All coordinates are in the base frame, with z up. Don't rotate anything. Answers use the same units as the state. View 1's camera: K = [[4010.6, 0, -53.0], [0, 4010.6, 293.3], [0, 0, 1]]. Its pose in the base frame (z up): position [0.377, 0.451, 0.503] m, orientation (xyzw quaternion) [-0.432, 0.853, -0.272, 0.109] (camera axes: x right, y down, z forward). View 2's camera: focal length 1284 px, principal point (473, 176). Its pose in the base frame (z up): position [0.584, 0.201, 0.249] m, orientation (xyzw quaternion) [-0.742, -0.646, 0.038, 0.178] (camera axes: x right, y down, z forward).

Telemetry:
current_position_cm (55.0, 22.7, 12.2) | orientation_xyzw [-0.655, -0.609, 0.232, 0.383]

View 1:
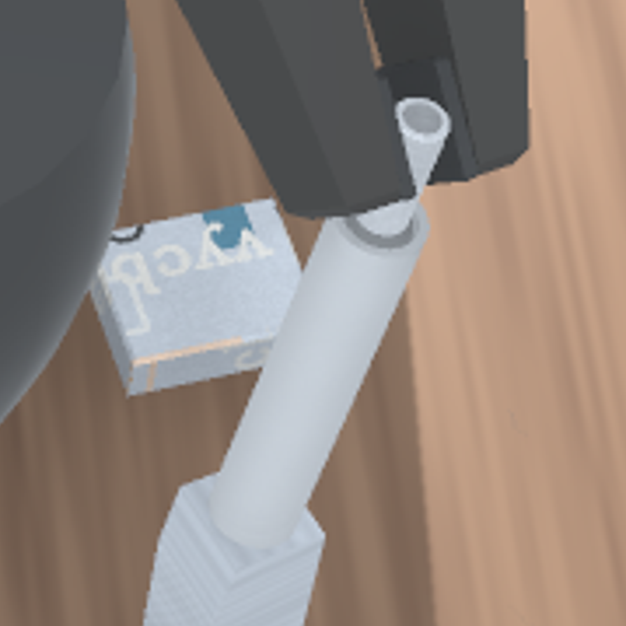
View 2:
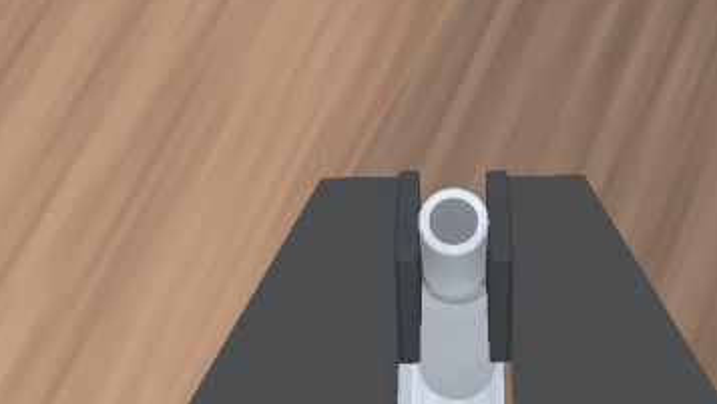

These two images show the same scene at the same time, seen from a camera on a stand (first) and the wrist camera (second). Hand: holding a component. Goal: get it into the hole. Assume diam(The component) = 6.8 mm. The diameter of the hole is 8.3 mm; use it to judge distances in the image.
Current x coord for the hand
55.0

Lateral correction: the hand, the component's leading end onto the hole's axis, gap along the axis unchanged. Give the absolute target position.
(55.0, 22.7, 12.2)
